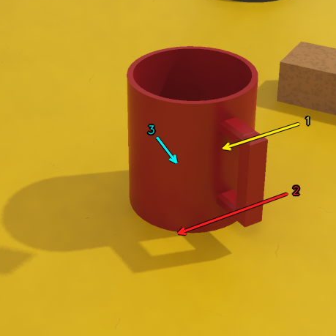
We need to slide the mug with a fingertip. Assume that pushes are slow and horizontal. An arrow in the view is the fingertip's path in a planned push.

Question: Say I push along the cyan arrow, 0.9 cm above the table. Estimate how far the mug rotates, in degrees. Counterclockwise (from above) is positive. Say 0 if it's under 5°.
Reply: 0
